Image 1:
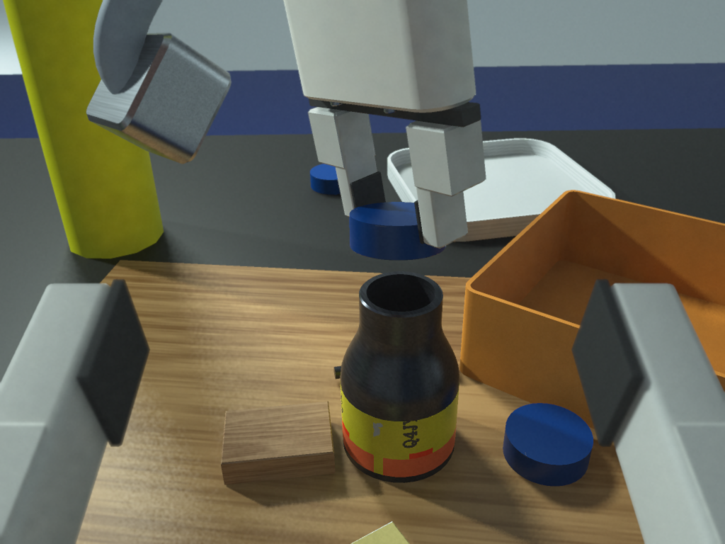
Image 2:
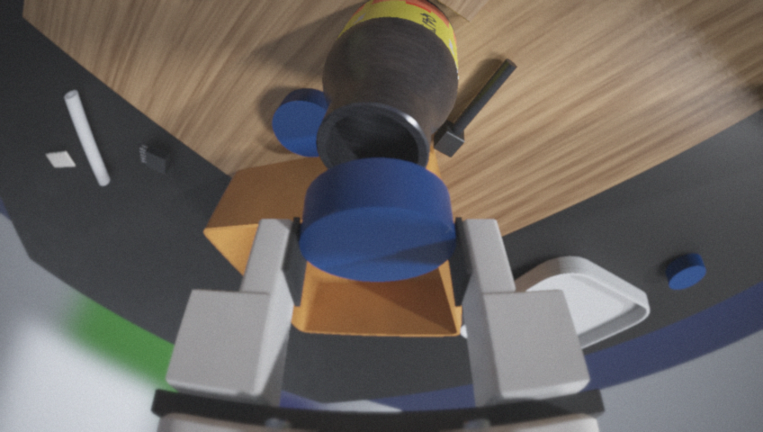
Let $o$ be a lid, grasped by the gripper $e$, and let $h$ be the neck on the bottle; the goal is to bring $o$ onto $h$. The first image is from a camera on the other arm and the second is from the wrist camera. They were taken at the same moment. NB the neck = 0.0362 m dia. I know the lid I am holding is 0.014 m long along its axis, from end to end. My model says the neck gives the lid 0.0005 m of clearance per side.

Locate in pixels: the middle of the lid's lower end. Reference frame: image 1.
(397, 245)
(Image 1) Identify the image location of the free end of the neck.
(400, 292)
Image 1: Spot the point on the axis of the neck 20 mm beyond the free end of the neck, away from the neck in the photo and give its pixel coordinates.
(401, 251)
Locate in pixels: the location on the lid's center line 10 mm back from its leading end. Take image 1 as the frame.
(397, 222)
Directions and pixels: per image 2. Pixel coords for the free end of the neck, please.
(371, 152)
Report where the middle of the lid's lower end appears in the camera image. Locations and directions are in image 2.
(377, 205)
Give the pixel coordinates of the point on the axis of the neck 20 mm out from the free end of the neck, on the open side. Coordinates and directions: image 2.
(359, 199)
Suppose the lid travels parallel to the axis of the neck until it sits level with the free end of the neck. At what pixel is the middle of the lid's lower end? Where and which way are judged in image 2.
(387, 159)
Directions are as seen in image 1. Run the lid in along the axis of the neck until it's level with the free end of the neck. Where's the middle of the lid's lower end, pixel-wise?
(397, 285)
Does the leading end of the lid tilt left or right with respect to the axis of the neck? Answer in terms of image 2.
left
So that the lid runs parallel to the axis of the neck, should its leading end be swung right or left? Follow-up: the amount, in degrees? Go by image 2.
10° right
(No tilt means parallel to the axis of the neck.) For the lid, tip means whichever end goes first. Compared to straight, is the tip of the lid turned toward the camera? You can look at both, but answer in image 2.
Yes
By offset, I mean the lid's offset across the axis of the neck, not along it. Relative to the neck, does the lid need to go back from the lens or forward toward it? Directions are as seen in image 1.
Forward toward the lens, 5.1 mm.
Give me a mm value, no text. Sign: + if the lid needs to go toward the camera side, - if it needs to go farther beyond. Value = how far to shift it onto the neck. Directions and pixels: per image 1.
5.1
